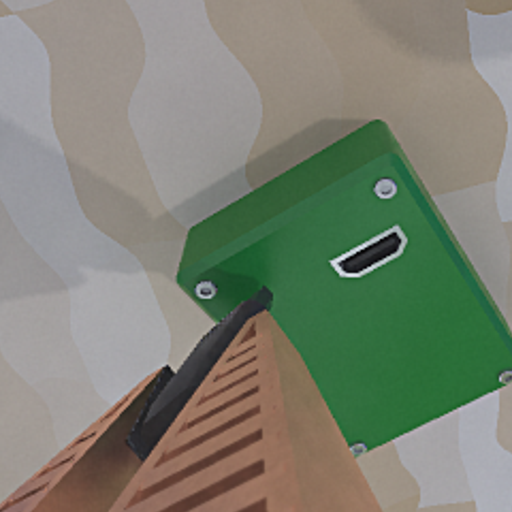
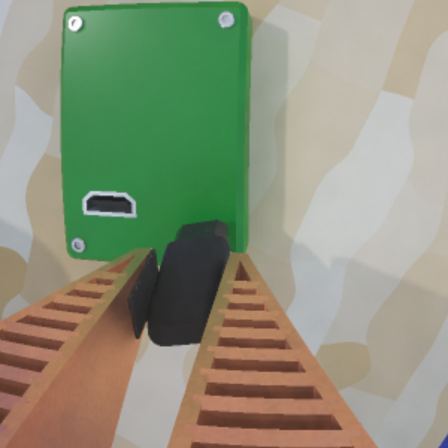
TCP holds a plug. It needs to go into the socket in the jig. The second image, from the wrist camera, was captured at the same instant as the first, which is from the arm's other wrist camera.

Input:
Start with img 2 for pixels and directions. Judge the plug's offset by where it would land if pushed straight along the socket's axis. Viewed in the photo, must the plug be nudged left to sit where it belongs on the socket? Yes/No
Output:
Yes
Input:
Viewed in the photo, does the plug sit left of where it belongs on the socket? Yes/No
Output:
No
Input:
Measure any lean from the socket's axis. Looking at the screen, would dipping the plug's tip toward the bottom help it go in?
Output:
Yes
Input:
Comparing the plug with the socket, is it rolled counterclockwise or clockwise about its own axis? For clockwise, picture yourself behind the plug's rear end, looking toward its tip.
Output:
counterclockwise
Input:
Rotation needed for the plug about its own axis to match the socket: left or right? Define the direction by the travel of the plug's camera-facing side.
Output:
right
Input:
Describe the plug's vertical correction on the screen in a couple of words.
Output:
Move it up
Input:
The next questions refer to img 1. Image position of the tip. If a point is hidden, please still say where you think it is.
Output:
[248, 312]
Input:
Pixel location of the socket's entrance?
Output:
[371, 254]
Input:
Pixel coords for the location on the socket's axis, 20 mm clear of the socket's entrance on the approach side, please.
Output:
[385, 316]
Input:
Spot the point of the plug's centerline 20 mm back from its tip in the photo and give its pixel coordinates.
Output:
[218, 359]
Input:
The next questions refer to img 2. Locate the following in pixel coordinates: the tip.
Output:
[202, 228]
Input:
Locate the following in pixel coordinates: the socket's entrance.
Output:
[108, 204]
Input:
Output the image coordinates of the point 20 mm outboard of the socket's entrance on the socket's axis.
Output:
[80, 221]
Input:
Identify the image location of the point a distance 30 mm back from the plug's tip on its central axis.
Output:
[185, 306]
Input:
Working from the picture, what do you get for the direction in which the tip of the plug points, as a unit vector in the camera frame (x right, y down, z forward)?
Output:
[-0.04, -0.43, 0.90]
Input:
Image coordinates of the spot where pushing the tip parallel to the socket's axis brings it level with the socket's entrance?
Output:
[204, 224]
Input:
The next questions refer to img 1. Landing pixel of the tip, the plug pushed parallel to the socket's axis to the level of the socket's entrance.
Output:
[249, 300]
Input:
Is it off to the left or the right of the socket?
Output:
left
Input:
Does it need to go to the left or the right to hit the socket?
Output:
right
